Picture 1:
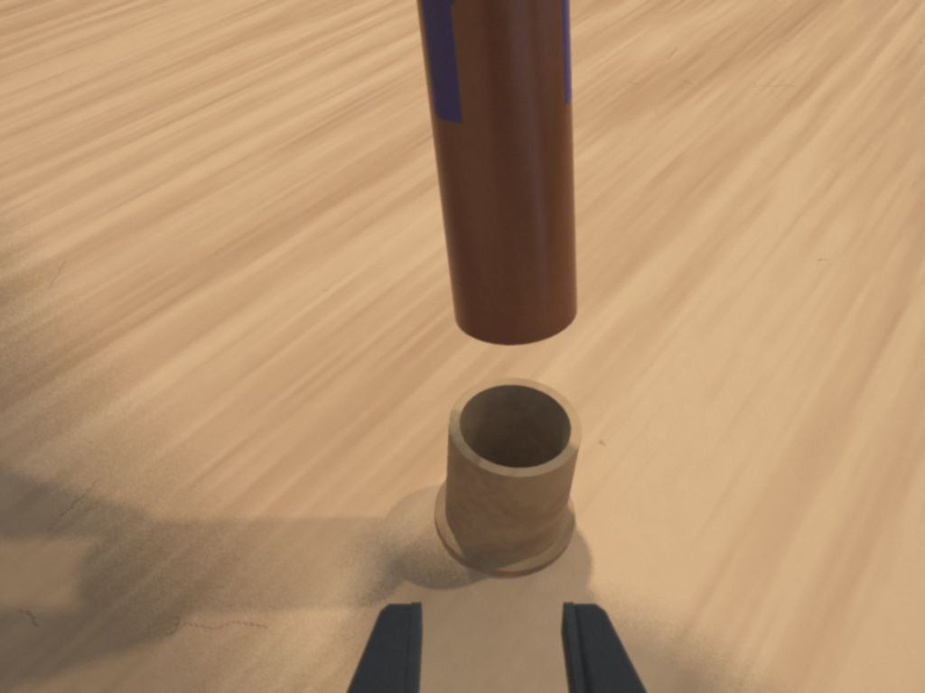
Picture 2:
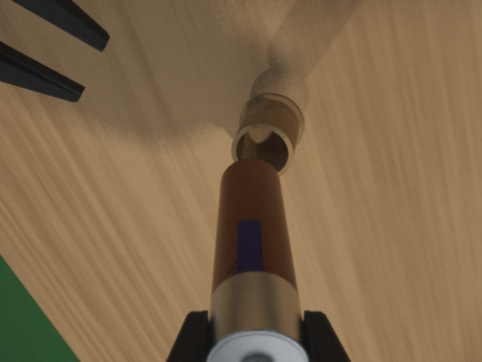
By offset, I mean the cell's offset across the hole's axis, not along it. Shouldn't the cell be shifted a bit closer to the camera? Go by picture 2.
No
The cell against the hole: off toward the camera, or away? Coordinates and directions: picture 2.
toward the camera
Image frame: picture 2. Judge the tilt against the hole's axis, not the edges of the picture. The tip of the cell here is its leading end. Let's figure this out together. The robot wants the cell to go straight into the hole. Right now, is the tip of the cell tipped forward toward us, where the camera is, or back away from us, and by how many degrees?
Back away from us, 5 degrees.
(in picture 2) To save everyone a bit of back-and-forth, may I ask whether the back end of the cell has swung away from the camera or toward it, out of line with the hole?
Toward
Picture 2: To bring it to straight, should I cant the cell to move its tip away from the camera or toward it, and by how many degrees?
Tip toward the camera, 5°
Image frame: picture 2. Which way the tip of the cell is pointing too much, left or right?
It points too much to the left.
